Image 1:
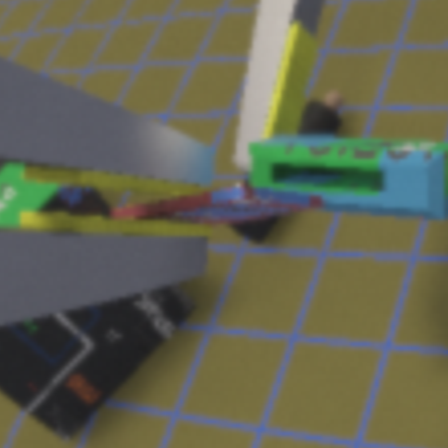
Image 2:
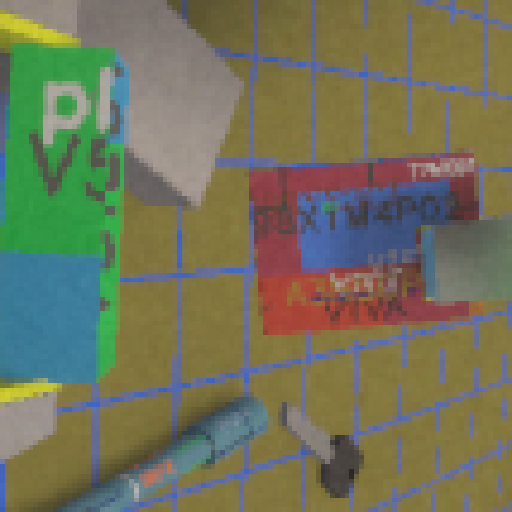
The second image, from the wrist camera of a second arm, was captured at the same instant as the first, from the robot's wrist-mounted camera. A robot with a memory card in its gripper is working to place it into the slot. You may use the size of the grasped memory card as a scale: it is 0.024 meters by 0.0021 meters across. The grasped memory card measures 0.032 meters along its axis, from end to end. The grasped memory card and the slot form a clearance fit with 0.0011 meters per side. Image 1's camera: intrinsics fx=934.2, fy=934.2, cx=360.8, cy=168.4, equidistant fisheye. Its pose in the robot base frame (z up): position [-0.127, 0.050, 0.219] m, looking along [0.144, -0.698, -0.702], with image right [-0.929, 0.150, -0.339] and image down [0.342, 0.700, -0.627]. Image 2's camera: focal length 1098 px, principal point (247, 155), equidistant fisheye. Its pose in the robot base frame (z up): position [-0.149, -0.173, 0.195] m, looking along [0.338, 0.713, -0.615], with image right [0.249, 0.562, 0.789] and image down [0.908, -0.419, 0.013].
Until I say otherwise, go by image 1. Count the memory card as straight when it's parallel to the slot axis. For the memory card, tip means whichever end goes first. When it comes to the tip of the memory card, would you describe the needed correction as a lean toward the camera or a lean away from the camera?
Toward
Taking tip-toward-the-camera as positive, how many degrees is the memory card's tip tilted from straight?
-12 degrees
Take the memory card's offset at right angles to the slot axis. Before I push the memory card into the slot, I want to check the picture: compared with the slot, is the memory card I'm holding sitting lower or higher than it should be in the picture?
lower
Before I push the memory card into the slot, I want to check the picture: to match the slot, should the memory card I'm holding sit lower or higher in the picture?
higher
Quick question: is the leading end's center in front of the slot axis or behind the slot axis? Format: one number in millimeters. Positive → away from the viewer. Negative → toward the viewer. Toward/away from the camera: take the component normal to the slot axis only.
3.3
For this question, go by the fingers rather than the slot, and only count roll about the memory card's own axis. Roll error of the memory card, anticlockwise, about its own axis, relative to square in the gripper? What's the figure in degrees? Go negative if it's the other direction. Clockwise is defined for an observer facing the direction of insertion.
13
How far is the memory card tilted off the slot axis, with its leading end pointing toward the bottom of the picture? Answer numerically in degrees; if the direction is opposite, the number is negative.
10
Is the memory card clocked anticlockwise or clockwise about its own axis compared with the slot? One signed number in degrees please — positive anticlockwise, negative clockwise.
13
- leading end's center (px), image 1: (263, 211)
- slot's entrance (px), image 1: (326, 176)
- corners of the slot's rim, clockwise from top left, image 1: (271, 162), (384, 169), (385, 191), (271, 183)
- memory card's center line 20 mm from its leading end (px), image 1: (212, 207)
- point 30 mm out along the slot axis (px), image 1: (241, 203)
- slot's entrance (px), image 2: (119, 232)
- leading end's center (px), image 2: (255, 254)
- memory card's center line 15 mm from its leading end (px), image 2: (360, 245)
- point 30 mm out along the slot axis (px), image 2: (332, 243)
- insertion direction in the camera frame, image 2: [-0.98, -0.06, -0.17]
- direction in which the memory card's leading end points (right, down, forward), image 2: [-0.99, 0.09, 0.06]
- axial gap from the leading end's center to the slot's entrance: 19.8 mm
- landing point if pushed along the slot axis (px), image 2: (117, 248)
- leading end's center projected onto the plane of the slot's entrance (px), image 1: (317, 193)
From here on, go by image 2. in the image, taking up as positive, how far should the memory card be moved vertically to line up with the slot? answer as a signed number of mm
+2.1 mm
